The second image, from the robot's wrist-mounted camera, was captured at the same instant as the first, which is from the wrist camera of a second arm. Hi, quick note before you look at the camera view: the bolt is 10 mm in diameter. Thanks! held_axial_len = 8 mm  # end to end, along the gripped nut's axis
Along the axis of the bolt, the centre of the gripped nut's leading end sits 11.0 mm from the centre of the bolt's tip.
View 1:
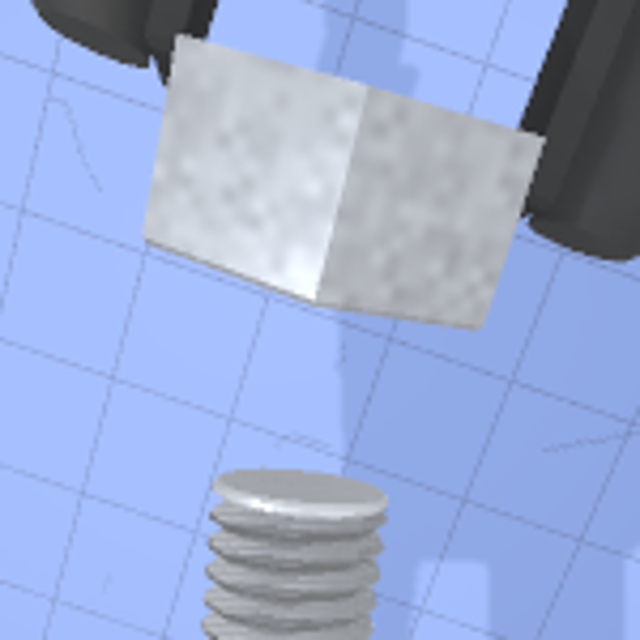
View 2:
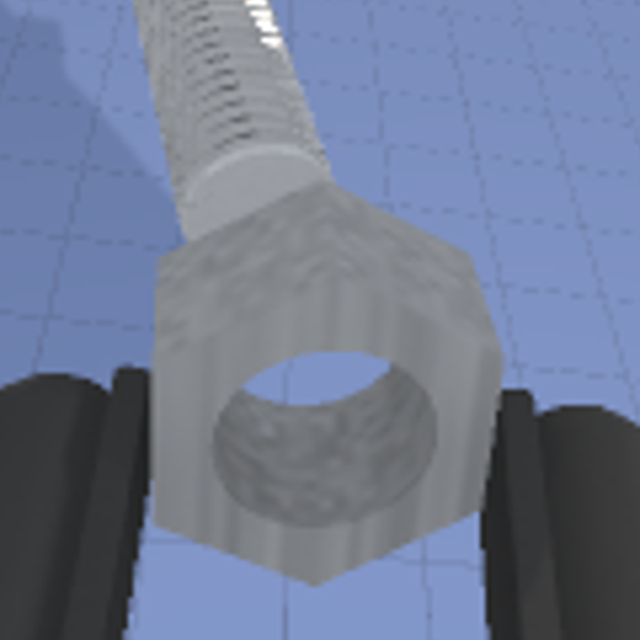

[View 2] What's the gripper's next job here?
Tilt the gripped nut's tail end 6° to the right and 11° further from the camera, pivoting on its leading end. Shift the gripped nut 0.9 mm to the left and 1.6 mm further from the camera. Then guide it straight on.
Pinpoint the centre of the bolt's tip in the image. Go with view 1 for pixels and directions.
[301, 485]
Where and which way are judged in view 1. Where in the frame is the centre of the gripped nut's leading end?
[314, 273]
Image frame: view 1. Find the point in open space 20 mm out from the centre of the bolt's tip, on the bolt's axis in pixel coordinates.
[341, 81]
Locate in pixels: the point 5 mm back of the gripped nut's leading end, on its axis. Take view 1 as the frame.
[340, 167]
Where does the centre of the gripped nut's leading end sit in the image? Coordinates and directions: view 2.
[310, 325]
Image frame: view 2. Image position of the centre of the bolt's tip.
[260, 211]
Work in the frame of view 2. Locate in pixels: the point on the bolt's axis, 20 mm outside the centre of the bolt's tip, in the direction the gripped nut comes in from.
[340, 494]
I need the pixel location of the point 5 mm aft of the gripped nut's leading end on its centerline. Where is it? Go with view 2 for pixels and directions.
[319, 391]
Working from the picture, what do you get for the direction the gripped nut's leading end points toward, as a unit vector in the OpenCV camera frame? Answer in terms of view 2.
[-0.13, -0.41, 0.90]
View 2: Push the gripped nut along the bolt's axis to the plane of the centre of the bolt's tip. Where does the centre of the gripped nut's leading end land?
[269, 188]
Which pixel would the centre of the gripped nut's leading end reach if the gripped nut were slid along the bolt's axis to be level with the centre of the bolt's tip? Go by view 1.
[293, 490]
